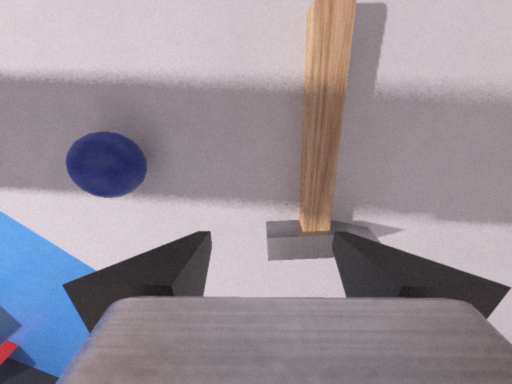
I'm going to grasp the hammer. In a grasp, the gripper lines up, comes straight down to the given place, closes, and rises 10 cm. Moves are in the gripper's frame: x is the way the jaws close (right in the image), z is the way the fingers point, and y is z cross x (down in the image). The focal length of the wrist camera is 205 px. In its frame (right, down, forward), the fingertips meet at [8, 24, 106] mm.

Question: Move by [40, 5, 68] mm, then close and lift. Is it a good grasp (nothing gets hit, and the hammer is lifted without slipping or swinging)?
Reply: Yes
